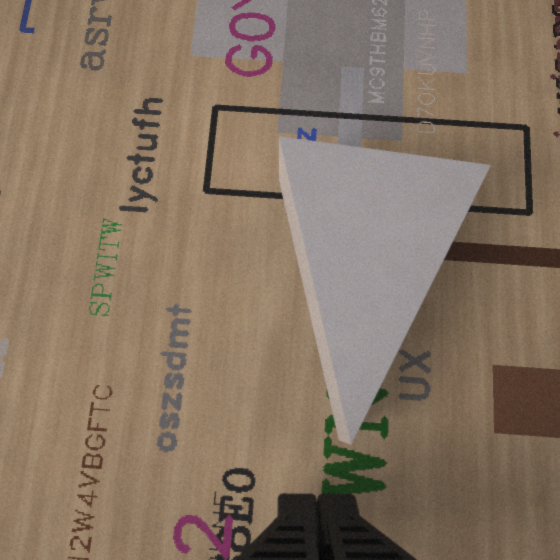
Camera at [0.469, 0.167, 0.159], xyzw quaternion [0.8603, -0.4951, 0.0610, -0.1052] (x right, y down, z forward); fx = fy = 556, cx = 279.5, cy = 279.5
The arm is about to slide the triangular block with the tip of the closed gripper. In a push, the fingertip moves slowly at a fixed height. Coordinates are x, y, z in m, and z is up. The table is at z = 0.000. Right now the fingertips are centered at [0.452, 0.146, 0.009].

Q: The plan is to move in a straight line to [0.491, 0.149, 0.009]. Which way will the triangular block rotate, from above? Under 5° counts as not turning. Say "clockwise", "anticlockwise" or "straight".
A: anticlockwise

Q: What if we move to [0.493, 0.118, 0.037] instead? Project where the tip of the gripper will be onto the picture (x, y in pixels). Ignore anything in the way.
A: [536, 440]

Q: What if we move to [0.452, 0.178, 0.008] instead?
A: [207, 454]

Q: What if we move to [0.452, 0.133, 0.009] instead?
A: [363, 552]
